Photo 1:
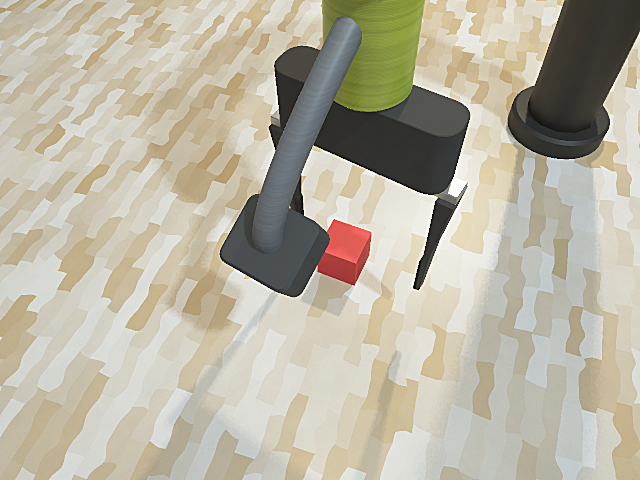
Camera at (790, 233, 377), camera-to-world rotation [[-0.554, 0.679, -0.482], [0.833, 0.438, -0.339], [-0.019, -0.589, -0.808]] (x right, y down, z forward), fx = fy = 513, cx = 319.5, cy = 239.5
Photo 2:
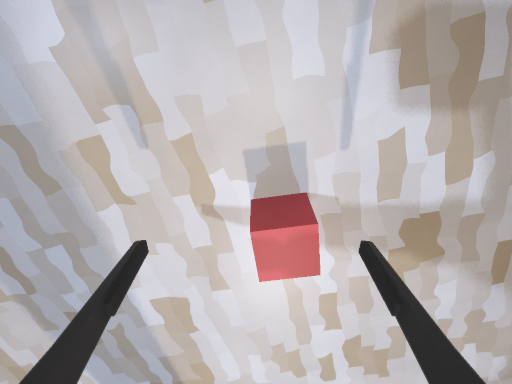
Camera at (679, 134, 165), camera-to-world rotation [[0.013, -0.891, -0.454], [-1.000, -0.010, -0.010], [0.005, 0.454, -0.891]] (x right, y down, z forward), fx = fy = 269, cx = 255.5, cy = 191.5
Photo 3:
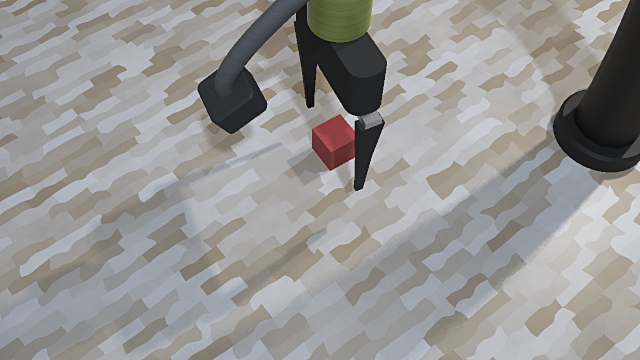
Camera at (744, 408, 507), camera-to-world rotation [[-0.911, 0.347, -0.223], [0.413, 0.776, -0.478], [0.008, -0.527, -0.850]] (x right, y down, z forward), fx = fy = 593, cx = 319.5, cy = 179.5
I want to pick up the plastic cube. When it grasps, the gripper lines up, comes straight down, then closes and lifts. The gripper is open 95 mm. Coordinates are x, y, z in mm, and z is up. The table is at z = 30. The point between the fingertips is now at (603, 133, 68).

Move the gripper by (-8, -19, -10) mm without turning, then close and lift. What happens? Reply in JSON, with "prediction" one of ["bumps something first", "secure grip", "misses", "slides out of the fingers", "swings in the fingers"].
{"prediction": "secure grip"}

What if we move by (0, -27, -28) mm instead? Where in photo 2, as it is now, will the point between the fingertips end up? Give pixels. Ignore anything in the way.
(304, 213)

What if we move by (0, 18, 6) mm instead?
(210, 254)

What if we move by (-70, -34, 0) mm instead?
(311, 344)
